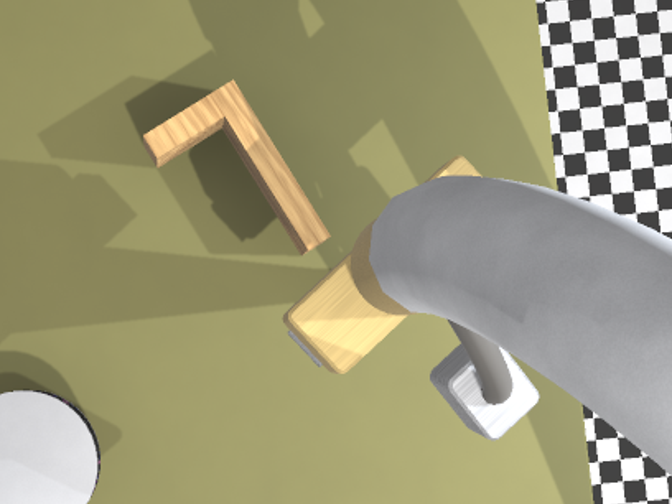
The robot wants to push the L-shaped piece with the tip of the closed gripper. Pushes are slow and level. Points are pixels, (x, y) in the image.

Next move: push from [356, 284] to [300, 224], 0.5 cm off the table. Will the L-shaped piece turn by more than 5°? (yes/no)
no
